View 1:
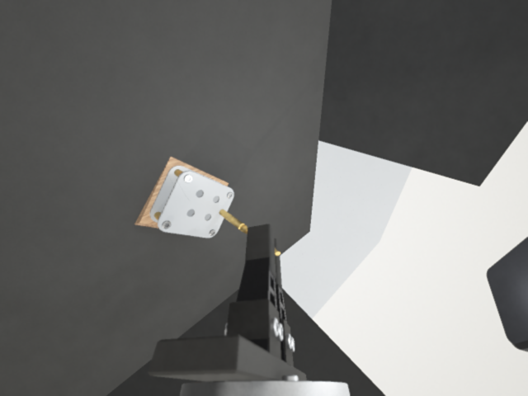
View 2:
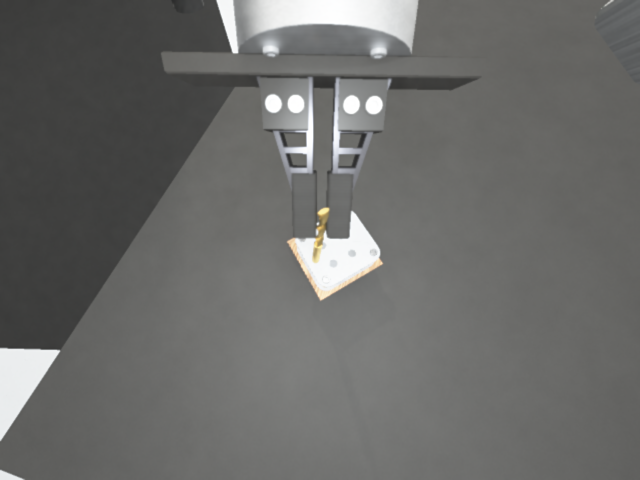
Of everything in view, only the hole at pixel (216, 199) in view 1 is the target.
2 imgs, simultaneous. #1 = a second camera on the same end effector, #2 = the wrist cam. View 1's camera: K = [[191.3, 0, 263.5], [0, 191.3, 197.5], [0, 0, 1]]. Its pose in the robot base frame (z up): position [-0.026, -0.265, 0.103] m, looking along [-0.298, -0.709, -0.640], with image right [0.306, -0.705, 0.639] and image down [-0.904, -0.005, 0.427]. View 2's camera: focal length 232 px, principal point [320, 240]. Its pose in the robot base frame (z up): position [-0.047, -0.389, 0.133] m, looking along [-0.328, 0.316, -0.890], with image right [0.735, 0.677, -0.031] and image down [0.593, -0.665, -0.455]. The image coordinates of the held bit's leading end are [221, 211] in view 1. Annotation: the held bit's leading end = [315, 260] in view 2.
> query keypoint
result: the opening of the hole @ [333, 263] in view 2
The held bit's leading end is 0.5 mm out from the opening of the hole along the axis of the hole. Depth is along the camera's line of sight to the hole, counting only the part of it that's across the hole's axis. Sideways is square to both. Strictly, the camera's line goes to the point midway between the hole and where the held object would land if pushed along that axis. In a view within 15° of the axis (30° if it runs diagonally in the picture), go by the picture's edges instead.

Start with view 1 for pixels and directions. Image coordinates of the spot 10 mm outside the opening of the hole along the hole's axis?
[223, 203]
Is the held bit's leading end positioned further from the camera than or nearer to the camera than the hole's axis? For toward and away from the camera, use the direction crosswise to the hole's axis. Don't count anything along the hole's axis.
Further
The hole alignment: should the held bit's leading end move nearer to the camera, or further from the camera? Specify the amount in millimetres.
10.8 mm nearer
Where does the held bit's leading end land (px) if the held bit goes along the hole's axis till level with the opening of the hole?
[221, 211]
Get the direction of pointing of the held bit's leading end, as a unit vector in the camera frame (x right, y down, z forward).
[-0.65, -0.32, 0.69]
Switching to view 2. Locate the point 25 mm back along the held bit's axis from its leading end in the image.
[317, 246]
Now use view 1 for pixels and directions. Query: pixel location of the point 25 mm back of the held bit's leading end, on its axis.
[239, 224]
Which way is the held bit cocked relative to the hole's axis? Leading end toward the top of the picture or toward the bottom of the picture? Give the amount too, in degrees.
2° up
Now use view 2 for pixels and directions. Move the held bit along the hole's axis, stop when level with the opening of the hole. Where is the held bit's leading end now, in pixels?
[315, 260]
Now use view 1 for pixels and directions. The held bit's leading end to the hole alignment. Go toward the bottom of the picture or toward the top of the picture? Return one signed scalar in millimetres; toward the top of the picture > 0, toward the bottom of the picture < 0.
5.9
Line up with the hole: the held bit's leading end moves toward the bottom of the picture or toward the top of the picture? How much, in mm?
5.9 mm up
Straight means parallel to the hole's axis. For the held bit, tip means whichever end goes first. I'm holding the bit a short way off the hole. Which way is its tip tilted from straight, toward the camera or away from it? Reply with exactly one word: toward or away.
away
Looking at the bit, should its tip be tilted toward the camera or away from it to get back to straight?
toward
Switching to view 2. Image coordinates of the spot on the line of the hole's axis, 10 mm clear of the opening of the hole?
[334, 259]
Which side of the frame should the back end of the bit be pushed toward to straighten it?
Left
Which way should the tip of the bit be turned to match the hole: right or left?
Right
